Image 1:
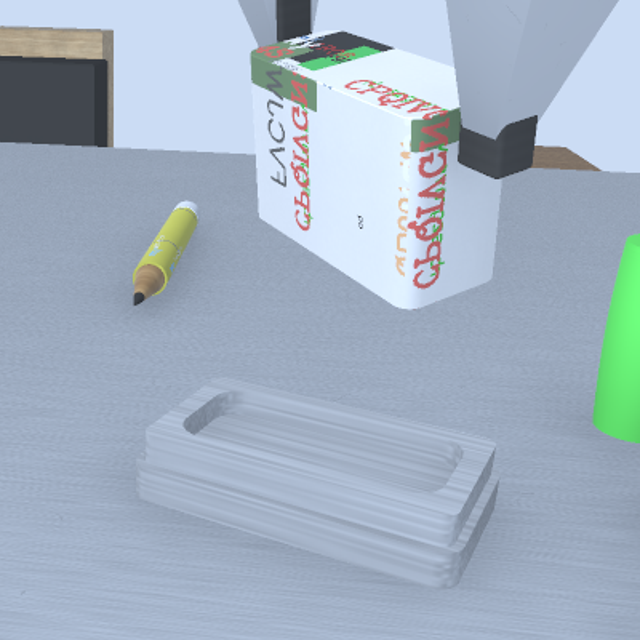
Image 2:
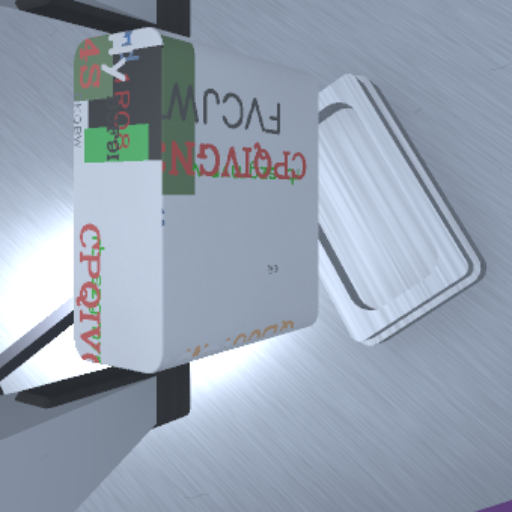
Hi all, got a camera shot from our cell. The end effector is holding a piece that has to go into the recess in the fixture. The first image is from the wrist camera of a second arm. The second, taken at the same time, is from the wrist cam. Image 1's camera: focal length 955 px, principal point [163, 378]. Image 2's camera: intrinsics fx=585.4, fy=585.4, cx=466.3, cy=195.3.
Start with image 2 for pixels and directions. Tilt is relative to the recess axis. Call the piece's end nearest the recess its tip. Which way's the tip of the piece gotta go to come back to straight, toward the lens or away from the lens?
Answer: Away
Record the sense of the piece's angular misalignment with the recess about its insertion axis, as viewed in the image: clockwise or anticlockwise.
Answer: clockwise
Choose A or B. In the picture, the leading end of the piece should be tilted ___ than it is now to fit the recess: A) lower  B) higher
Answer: A
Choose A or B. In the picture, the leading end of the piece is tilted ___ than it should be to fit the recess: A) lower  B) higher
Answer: B
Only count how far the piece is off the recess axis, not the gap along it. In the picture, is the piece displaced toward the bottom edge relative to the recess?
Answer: Yes
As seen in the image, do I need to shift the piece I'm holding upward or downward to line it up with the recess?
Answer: upward
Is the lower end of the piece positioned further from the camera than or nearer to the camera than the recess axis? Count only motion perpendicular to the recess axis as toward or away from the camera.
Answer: nearer
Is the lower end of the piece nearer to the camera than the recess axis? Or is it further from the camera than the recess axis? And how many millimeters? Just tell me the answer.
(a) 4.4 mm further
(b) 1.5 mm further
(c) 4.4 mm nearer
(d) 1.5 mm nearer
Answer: c
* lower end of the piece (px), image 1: [366, 243]
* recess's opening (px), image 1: [320, 436]
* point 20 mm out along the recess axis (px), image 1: [327, 355]
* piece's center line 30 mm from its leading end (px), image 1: [368, 101]
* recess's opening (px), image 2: [353, 203]
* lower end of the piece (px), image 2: [278, 199]
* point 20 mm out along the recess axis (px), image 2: [321, 194]
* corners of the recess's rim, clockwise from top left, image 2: [269, 147], [345, 93], [446, 264], [362, 319]
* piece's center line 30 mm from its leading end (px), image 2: [151, 199]
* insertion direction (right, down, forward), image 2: [0.23, 0.13, 0.96]
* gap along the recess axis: 46.2 mm
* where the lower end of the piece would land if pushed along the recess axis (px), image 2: [363, 218]
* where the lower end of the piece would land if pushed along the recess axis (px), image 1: [344, 441]
